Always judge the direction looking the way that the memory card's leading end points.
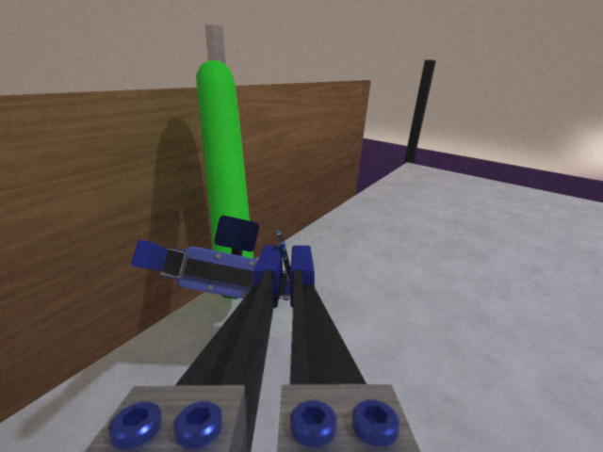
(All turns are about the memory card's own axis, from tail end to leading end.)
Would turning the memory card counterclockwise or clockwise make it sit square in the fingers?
clockwise
